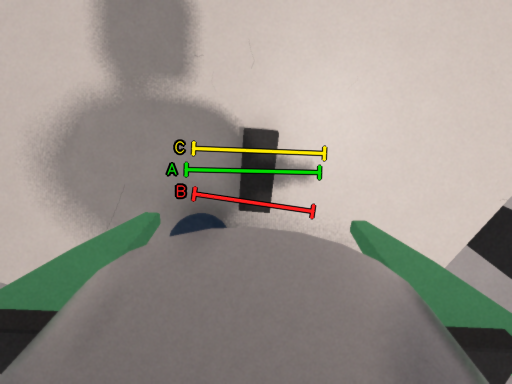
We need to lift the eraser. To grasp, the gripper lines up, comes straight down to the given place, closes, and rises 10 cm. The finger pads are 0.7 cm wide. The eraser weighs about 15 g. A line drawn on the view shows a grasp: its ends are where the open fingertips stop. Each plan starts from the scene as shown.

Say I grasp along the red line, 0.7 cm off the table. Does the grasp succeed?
Yes

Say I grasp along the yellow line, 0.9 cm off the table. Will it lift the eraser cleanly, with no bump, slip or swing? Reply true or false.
true
